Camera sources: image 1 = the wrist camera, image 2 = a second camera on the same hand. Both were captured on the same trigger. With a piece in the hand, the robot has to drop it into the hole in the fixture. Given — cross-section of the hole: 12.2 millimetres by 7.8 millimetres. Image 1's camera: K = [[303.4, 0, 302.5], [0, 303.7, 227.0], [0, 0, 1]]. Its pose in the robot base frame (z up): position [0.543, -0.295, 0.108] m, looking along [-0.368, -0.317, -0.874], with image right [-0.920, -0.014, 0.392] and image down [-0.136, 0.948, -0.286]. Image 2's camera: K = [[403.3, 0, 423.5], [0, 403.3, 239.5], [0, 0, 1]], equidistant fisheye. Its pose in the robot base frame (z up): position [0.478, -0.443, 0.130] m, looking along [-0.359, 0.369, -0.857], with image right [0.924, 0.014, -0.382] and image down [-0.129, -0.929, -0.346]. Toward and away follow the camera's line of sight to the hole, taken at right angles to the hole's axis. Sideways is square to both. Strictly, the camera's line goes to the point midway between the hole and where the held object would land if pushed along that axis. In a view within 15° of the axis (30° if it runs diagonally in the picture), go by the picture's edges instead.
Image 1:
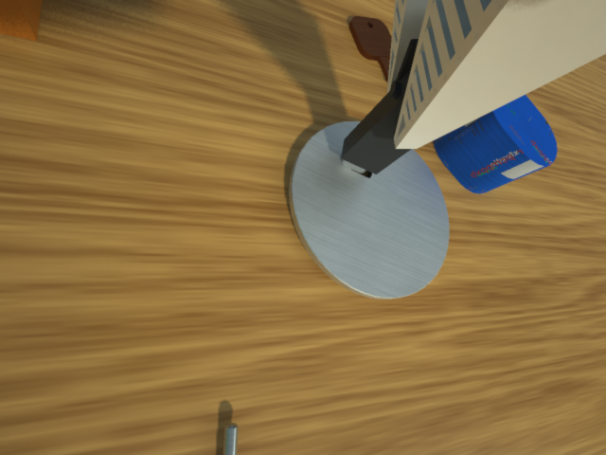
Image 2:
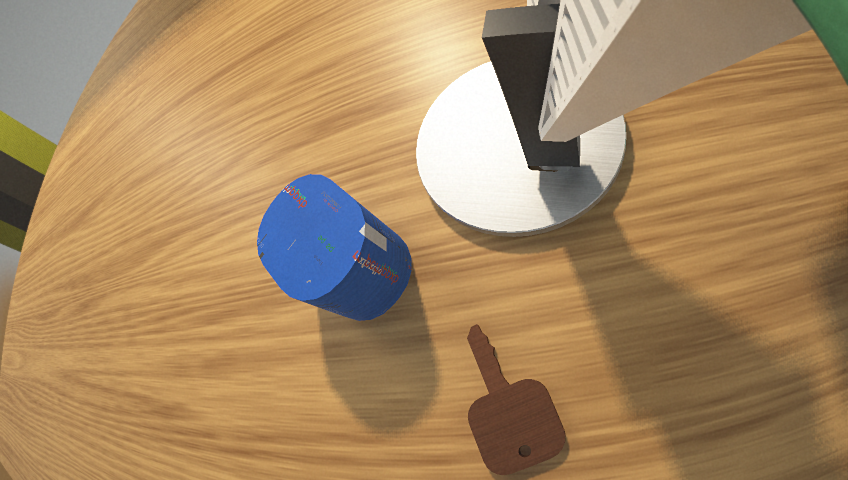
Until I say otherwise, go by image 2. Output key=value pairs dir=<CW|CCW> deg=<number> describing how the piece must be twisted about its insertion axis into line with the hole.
dir=CW deg=3.2
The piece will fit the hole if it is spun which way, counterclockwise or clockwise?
clockwise
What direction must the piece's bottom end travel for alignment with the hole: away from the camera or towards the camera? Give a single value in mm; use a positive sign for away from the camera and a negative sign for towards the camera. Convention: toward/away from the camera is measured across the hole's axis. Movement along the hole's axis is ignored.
1.1
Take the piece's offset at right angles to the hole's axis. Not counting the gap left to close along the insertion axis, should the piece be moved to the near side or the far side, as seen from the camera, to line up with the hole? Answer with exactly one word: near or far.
far
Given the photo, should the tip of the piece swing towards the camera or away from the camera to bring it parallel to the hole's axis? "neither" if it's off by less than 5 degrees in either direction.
neither
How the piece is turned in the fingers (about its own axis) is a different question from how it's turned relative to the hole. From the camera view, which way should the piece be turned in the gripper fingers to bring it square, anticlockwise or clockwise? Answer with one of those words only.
anticlockwise
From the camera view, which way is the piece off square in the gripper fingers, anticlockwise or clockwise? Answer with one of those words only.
clockwise
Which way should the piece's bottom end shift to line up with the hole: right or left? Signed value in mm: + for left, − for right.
4.1
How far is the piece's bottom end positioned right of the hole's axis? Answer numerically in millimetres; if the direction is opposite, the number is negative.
4.1
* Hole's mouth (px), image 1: (361, 166)
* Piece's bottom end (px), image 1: (353, 163)
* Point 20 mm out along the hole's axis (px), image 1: (389, 143)
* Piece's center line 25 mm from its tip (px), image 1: (389, 131)
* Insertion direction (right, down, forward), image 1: [-0.39, 0.29, 0.87]
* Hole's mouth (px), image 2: (544, 161)
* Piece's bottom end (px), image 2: (556, 161)
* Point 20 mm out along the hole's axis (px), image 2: (536, 129)
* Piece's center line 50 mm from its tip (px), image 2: (533, 62)
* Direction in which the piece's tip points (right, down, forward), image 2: [0.38, 0.35, 0.86]
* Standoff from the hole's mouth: 0.1 mm
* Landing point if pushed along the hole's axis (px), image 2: (556, 161)
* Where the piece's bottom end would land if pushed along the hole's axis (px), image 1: (353, 163)
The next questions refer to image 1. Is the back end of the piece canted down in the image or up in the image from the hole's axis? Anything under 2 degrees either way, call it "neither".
neither
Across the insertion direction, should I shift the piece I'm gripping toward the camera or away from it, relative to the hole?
I should shift it away from the camera.
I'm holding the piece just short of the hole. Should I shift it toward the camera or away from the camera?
I should shift it away from the camera.
